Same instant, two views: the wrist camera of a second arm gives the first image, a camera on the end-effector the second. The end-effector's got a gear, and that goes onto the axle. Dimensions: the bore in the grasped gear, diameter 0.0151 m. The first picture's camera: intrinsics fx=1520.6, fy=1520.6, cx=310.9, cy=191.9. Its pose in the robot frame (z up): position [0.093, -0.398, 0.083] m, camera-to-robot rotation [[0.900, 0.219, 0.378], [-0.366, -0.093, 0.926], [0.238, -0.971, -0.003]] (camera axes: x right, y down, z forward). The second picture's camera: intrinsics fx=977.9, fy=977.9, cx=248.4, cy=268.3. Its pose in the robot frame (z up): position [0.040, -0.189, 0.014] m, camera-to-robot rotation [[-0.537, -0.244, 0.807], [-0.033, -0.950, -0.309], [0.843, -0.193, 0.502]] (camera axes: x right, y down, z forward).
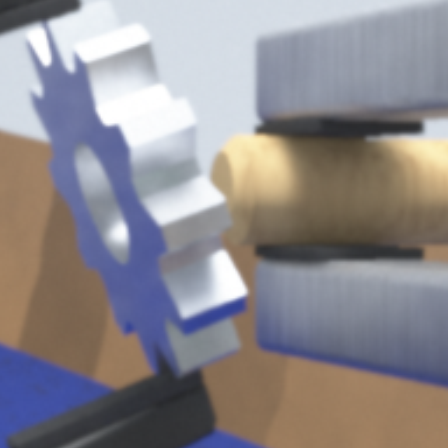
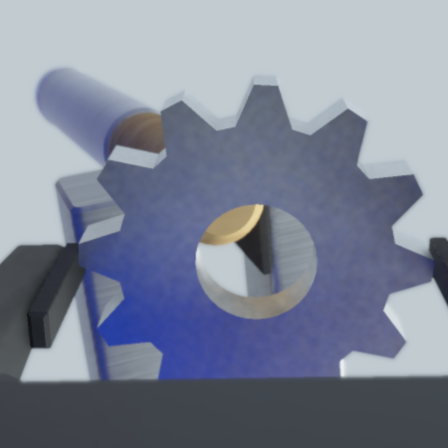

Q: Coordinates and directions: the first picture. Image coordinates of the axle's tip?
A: x=220, y=189

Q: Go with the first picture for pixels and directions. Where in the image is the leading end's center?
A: x=160, y=181

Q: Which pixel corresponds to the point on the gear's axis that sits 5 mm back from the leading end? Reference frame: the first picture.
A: x=121, y=195

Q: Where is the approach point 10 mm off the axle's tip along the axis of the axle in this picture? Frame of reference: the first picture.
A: x=141, y=188

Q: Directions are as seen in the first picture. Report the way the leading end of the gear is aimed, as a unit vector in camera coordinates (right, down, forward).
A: [0.87, -0.34, 0.35]

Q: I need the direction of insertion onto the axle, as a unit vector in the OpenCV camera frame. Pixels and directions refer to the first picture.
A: [0.93, 0.01, 0.37]

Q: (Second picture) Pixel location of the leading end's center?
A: x=256, y=243

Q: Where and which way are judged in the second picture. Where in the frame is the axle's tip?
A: x=224, y=202

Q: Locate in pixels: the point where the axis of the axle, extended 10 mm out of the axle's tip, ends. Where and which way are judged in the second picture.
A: x=249, y=219

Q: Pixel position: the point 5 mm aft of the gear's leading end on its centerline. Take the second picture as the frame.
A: x=256, y=256

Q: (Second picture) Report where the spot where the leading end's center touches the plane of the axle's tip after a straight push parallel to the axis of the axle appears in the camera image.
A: x=233, y=227

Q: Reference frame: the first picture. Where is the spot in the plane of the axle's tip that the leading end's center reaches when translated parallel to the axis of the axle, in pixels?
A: x=231, y=182

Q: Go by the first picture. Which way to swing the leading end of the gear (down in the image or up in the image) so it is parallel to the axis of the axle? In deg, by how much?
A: 21° down

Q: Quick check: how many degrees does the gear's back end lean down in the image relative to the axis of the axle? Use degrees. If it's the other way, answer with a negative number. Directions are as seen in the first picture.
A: 21

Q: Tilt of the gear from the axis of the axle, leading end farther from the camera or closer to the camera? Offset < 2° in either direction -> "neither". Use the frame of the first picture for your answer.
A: neither

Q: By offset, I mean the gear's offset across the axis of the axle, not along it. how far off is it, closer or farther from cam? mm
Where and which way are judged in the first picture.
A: closer, 3.9 mm

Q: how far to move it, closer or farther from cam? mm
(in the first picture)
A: farther, 3.9 mm

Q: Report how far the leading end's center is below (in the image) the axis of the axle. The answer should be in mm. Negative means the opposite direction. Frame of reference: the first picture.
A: -0.9

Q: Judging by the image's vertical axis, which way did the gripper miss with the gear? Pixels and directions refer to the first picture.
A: Up

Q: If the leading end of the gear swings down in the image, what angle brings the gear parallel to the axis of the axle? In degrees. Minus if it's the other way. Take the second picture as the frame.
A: 3

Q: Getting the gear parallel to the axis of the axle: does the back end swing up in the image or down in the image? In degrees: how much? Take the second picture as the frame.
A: 3° up
